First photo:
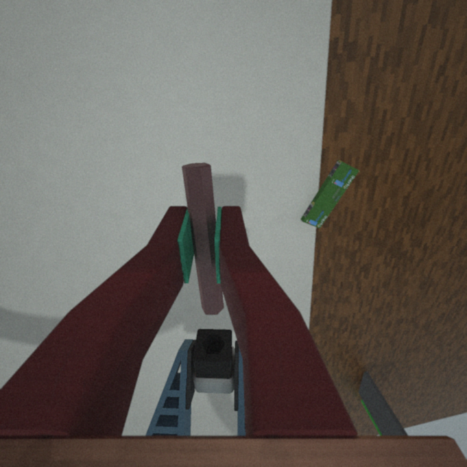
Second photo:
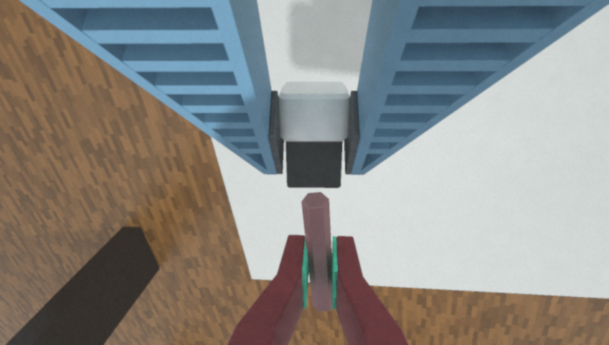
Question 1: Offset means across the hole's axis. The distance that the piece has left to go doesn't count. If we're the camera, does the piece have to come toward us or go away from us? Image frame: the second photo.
toward us

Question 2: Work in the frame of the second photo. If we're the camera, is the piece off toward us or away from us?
away from us

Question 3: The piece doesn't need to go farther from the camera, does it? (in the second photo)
No, it doesn't.

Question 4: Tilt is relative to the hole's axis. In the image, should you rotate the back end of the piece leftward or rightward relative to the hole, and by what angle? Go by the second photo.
Leftward, 4°

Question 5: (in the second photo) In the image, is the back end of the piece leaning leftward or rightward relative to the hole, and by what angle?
Rightward, 4°

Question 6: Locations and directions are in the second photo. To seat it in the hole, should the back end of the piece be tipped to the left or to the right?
left

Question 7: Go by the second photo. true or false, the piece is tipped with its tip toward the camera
true

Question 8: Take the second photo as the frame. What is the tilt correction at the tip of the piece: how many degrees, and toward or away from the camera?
10° away from the camera
